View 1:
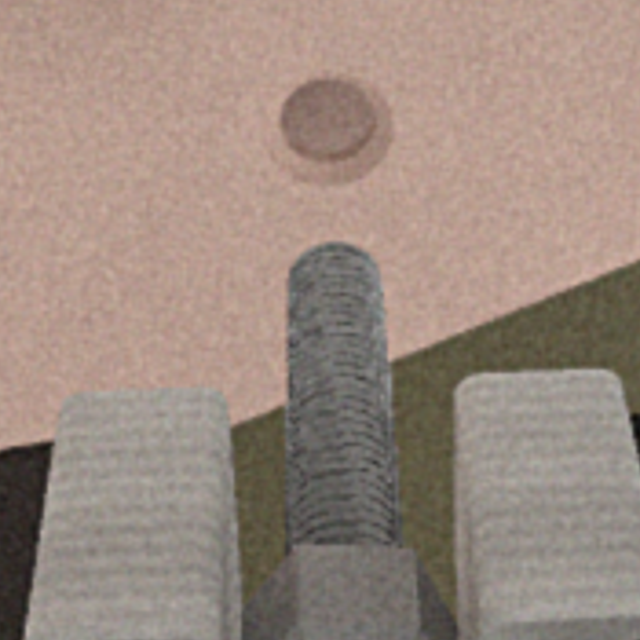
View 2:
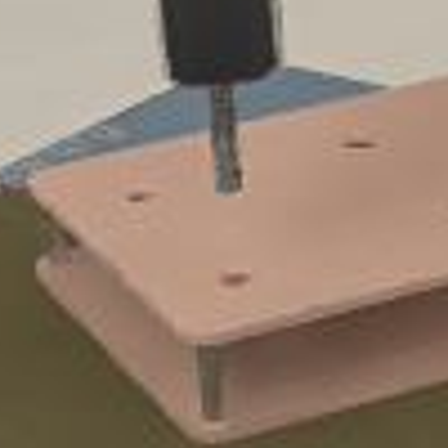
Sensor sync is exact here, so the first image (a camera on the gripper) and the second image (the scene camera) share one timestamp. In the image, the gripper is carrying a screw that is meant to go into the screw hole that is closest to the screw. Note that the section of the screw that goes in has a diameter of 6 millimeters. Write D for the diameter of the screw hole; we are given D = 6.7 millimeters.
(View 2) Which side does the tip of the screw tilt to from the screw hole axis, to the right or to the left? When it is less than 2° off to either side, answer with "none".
none
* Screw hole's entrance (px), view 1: [327, 129]
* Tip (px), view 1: [334, 280]
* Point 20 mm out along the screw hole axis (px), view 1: [333, 285]
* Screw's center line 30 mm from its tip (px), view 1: [347, 618]
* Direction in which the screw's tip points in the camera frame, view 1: [-0.06, -0.42, 0.91]
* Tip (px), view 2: [228, 188]
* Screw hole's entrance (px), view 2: [235, 275]
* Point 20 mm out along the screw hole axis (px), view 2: [228, 185]
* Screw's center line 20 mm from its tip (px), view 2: [221, 98]
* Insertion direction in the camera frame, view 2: [0.06, 0.96, 0.26]
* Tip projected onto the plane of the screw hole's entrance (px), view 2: [235, 275]
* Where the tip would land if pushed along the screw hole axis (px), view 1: [329, 130]
